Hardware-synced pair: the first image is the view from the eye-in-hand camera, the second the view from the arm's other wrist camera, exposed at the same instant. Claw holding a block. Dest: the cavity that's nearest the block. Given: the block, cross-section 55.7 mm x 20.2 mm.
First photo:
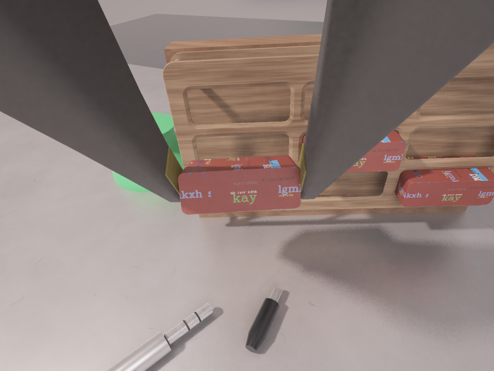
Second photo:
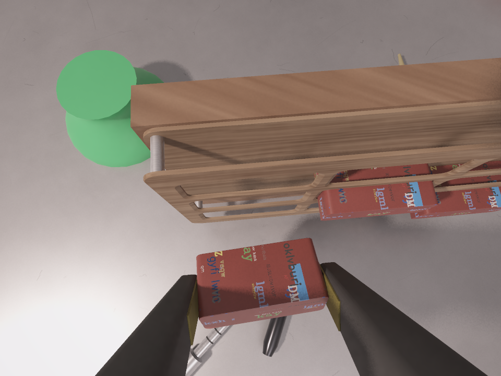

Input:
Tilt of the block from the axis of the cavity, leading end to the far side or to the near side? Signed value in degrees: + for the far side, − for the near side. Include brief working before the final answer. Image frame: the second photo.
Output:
If it were straight, the block would be seen about 87° from end-on
It's seen about 65° from end-on
Its back end leans 87 - 65 = 22° to the near side, so its leading end points to the far side
=> 22
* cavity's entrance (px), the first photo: [242, 151]
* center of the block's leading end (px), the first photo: [240, 175]
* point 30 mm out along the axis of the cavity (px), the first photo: [240, 180]
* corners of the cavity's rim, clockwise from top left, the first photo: [194, 137], [289, 134], [288, 164], [199, 167]
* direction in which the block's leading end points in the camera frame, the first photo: [-0.02, -0.29, 0.96]
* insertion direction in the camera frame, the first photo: [0.02, -0.62, 0.78]
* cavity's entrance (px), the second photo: [250, 202]
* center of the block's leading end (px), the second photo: [255, 254]
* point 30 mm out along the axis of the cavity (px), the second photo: [255, 261]
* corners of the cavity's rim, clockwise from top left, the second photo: [191, 202], [308, 192], [301, 202], [199, 211]
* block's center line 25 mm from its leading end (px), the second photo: [263, 306]
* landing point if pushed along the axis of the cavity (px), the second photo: [250, 201]
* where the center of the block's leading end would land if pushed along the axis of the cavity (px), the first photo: [242, 149]
